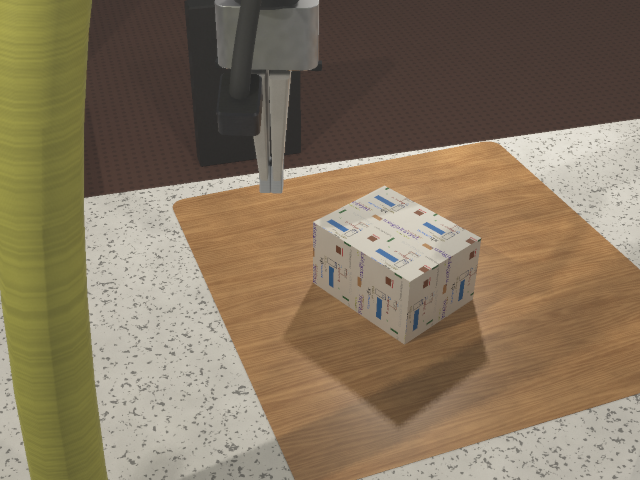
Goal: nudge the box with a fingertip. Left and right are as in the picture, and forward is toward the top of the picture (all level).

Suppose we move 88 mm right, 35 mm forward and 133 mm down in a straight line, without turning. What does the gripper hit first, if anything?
The box
